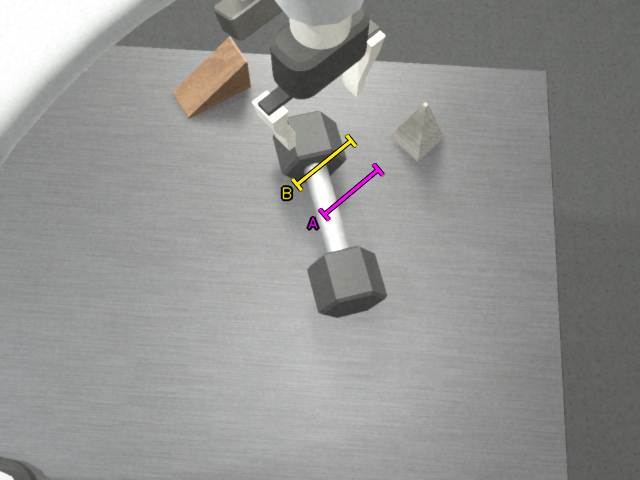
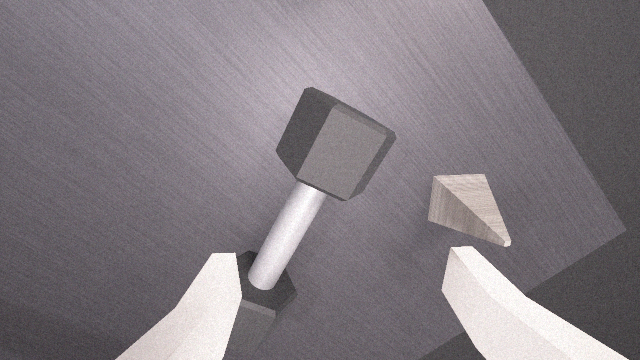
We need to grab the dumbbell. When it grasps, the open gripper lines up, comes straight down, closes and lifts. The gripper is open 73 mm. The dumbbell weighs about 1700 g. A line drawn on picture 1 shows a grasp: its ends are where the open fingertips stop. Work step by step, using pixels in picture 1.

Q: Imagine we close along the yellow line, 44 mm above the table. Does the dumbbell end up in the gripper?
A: Open fingertips: [297, 184] and [351, 140]
Way in: clear.
The fingers overlap it by 15 mm from their tips.
They meet a corner or a slope.
That's too steep for friction to hold.
Answer: No
